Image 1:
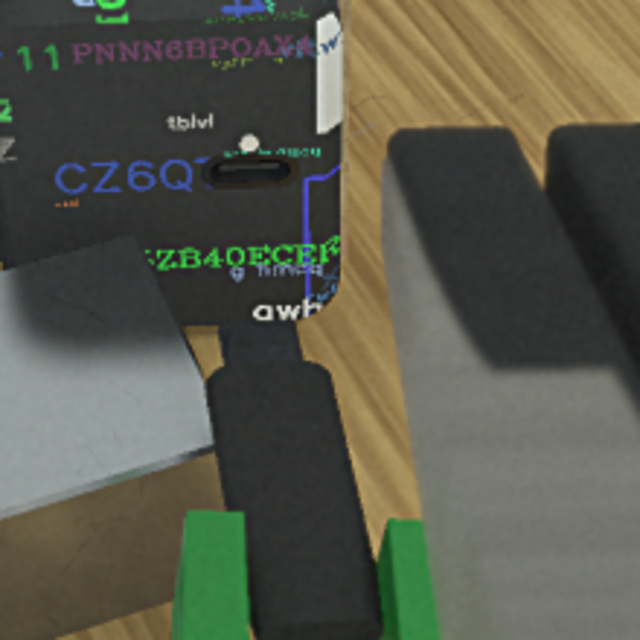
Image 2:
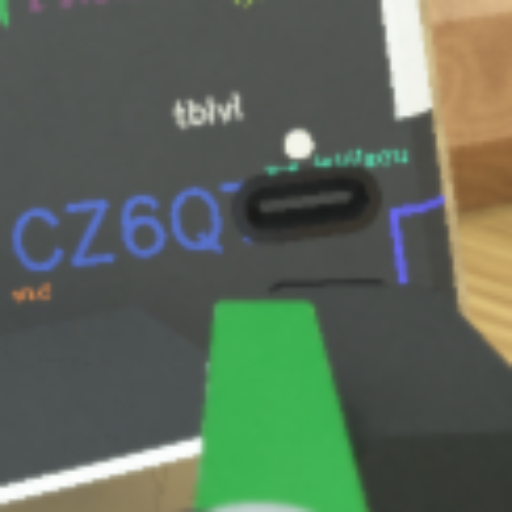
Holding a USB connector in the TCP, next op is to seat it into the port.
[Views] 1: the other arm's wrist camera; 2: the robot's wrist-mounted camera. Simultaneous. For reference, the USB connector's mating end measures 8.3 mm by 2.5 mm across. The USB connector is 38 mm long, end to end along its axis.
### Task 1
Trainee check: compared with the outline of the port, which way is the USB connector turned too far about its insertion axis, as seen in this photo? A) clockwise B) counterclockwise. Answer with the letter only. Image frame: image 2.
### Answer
A

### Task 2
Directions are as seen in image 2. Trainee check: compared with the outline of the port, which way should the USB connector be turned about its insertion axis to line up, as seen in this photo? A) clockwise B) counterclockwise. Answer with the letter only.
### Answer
B

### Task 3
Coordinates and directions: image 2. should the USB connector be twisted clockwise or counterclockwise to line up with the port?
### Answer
counterclockwise

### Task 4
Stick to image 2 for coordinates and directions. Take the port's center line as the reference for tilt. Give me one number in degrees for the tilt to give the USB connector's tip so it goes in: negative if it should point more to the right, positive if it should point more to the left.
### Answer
-6.8°

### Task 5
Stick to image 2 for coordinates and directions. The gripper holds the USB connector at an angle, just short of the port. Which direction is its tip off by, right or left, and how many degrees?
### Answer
Left, 6.8 degrees

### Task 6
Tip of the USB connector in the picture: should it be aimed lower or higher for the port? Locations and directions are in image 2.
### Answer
higher

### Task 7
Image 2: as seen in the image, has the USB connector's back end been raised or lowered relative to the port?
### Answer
it's been raised.

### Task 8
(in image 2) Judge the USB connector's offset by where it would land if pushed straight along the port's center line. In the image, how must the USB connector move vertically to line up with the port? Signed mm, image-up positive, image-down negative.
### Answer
+1.0 mm

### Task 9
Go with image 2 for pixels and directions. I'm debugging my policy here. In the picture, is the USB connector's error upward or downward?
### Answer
Downward
